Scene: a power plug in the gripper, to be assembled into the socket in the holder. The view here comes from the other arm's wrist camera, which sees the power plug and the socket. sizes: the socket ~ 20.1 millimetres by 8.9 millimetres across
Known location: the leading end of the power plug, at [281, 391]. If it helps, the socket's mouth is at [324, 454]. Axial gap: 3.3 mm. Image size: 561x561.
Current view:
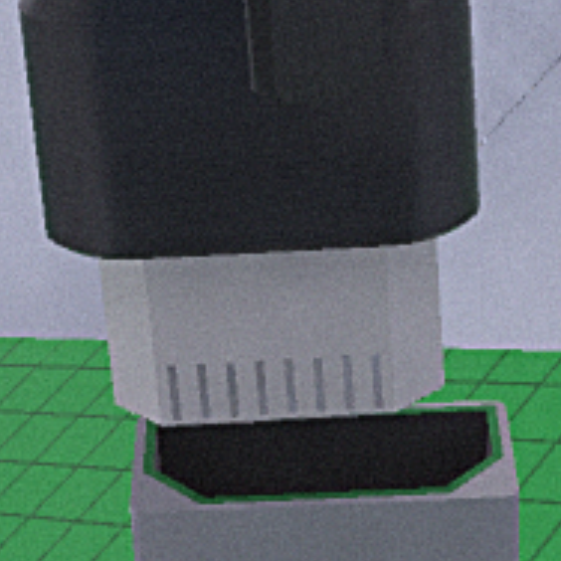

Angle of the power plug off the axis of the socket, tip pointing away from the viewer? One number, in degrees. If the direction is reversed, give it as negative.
-4.7
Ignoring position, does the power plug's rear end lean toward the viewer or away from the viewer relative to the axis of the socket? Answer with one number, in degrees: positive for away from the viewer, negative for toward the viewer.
4.7
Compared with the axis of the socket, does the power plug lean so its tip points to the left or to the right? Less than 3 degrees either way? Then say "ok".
ok
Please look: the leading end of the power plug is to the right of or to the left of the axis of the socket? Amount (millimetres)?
Left, 2 mm
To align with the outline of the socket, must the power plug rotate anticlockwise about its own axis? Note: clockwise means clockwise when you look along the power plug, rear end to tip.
Yes
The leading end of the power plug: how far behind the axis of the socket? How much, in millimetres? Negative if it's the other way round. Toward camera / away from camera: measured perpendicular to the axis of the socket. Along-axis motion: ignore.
2
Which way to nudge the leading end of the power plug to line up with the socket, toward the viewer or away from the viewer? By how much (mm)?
Toward, 2 mm
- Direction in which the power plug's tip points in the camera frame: [0.02, 0.91, 0.42]
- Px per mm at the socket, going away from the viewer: 8.6
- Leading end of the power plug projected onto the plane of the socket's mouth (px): [283, 438]
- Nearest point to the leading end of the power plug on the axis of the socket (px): [322, 407]
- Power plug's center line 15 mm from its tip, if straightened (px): [270, 163]
